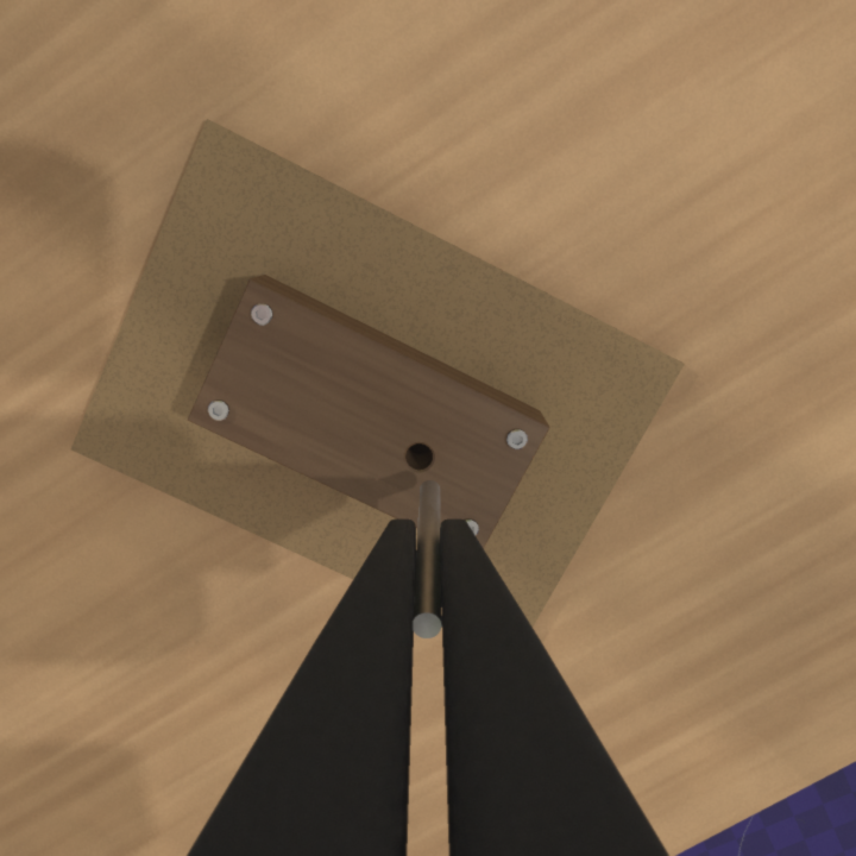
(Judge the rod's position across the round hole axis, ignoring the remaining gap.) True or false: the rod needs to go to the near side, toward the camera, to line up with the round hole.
True
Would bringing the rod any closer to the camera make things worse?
No
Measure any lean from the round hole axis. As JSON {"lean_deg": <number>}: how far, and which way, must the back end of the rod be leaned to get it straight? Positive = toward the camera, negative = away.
{"lean_deg": 4}
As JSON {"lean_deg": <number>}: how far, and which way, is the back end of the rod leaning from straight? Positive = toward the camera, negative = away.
{"lean_deg": -4}
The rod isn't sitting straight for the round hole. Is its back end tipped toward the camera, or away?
Away
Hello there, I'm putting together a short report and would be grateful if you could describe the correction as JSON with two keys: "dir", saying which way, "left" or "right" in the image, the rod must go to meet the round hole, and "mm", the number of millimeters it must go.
{"dir": "left", "mm": 2.4}
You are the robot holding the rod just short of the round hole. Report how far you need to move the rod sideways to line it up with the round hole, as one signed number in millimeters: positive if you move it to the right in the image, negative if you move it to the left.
-2.4 mm
